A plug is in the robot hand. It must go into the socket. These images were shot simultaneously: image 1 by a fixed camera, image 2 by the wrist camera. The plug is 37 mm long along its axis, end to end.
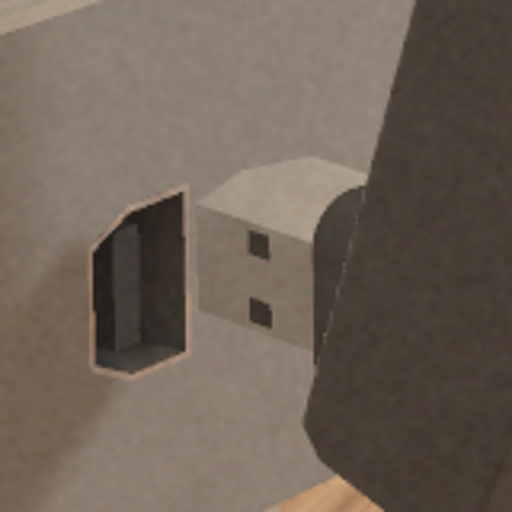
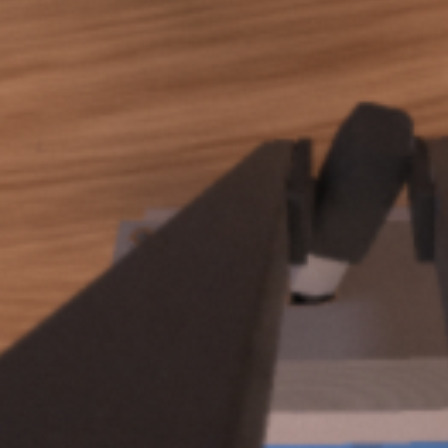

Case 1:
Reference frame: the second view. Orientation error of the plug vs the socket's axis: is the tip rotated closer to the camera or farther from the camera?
Farther
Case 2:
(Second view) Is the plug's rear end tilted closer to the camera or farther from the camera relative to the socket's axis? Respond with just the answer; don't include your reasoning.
Closer
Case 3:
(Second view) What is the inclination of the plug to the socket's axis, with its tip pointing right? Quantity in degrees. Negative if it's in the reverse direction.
-19
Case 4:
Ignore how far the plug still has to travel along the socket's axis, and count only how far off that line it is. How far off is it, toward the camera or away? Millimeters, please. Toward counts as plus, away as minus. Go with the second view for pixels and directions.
+4 mm
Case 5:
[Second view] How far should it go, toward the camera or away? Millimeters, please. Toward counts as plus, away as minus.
-4 mm
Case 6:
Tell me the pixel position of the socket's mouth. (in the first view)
(139, 289)
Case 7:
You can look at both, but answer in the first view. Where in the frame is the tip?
(252, 243)
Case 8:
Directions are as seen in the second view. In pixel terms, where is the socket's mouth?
(312, 286)
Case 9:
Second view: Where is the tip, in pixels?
(311, 276)
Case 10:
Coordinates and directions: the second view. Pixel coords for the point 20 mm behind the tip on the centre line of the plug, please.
(348, 202)
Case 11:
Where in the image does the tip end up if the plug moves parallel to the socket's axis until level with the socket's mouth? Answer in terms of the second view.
(313, 303)
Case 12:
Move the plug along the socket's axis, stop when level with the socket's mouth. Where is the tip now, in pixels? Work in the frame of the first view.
(134, 220)
